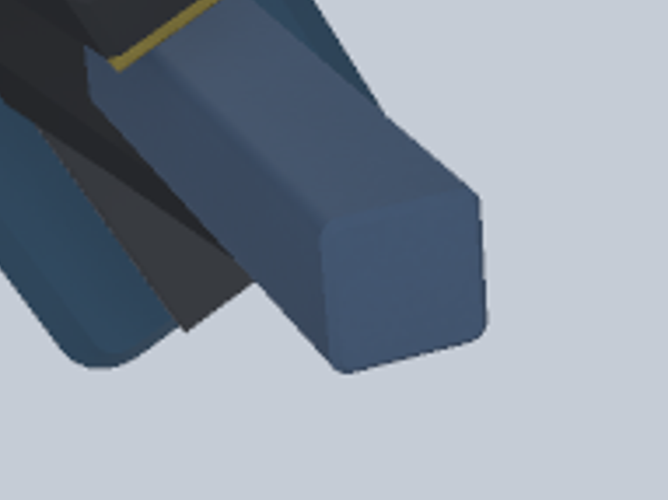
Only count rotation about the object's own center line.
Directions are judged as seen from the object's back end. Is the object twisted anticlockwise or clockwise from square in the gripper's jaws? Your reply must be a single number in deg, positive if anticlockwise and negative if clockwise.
+26
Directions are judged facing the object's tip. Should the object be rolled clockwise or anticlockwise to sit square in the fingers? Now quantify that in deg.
anticlockwise, 26°
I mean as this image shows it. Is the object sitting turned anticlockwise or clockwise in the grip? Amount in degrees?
clockwise, 26°
